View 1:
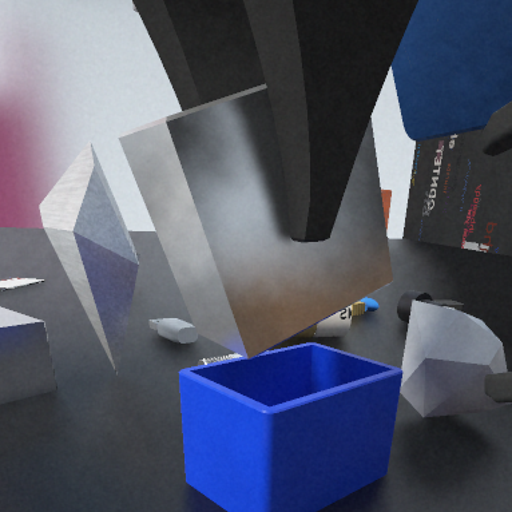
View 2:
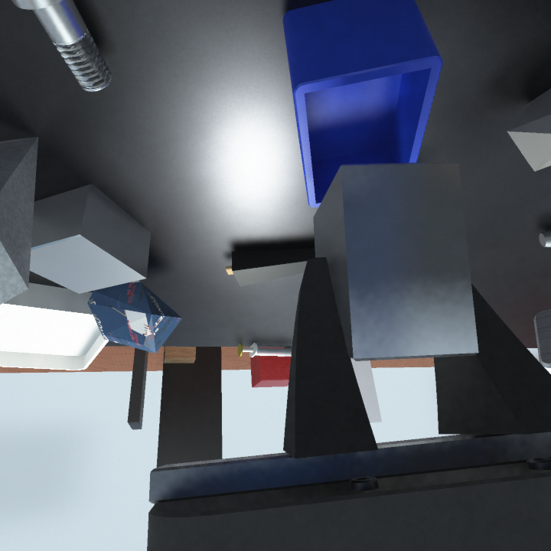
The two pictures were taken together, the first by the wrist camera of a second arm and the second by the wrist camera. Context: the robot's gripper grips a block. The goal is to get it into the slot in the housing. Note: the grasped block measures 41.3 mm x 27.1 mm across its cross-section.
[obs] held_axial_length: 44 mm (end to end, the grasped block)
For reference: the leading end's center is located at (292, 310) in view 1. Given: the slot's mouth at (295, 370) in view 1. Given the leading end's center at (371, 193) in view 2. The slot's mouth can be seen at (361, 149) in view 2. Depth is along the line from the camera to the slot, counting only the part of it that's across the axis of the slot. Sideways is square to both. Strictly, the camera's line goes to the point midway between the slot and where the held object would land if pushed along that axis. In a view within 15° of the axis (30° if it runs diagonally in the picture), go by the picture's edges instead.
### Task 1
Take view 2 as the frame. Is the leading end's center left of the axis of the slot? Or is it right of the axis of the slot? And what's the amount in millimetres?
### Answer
0 mm

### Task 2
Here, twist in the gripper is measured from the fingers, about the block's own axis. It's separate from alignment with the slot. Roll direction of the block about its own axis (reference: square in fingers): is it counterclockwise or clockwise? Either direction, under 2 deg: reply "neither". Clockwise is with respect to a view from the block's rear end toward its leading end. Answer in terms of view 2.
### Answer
neither

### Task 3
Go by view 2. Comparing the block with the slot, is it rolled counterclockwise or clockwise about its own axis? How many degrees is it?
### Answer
Clockwise, 10.7 deg

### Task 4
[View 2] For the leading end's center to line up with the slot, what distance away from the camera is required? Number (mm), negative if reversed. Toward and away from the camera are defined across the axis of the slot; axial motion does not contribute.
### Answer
-2

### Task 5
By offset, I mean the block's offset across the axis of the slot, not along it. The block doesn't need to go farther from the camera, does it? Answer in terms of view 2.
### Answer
No, it doesn't.

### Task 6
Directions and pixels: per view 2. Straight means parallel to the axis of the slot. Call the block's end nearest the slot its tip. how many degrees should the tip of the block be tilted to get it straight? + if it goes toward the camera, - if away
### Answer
-17.8°

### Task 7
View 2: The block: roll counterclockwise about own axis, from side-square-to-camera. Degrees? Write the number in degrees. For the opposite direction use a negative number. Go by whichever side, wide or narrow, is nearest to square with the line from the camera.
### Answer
-18.9

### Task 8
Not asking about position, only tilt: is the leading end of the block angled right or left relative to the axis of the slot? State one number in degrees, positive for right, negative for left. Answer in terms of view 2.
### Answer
+9.0

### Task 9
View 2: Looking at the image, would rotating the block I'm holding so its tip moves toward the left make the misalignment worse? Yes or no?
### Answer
No

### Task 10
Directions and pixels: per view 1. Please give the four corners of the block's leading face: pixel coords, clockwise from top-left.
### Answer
(201, 334), (325, 272), (389, 284), (250, 359)

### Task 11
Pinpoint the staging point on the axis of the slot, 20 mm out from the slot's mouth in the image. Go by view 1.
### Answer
(298, 290)

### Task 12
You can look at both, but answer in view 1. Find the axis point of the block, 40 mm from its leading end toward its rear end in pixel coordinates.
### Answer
(240, 117)

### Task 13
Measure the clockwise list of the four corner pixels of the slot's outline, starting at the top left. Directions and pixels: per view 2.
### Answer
(304, 93), (431, 67), (402, 189), (315, 203)

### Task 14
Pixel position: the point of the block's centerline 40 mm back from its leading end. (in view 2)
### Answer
(382, 336)

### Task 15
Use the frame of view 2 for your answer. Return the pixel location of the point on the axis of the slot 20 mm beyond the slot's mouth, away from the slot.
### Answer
(375, 203)

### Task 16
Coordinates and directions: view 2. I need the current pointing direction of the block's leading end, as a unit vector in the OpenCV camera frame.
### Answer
[-0.04, -0.99, 0.12]

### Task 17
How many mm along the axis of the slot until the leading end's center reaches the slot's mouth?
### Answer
15 mm

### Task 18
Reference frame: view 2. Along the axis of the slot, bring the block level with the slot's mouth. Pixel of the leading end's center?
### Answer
(361, 153)

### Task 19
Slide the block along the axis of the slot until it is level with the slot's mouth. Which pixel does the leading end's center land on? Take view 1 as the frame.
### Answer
(290, 371)
